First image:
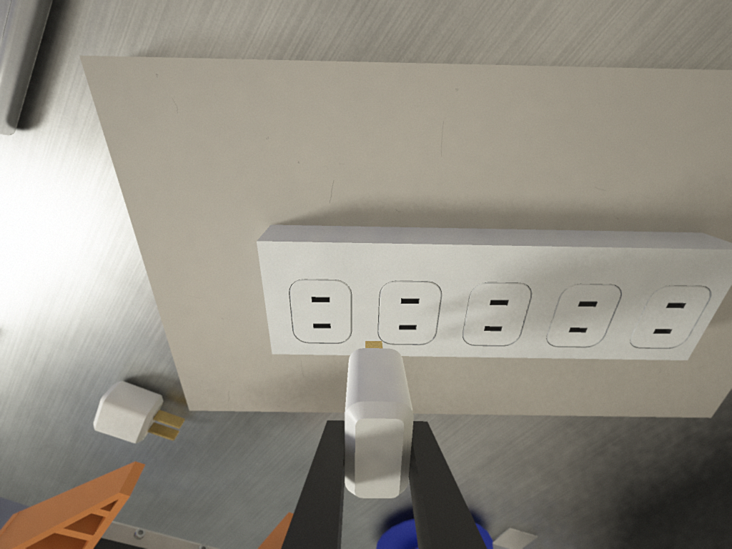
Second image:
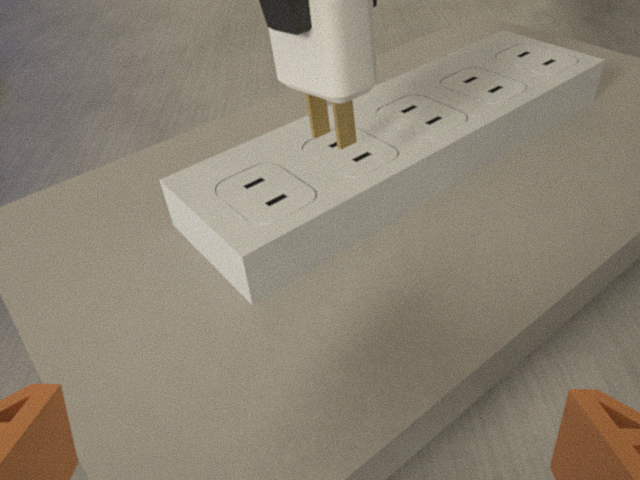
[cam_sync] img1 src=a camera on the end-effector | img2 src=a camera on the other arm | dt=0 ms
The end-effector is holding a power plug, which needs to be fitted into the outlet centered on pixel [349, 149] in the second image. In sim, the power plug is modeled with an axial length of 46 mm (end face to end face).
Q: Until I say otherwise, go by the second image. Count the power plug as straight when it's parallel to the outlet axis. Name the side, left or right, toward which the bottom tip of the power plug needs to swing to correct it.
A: left
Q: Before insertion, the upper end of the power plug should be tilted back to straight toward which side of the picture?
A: Right
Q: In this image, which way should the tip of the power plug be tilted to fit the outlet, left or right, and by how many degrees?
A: Left, 4.0 degrees
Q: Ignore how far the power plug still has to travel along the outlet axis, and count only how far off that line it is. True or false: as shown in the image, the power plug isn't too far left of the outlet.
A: False
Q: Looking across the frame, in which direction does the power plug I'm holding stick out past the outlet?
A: To the left.
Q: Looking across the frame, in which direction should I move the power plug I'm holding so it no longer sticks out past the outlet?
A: To the right.
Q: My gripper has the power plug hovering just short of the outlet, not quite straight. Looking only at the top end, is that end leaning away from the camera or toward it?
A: Away from the camera.
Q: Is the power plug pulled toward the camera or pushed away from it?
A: pulled
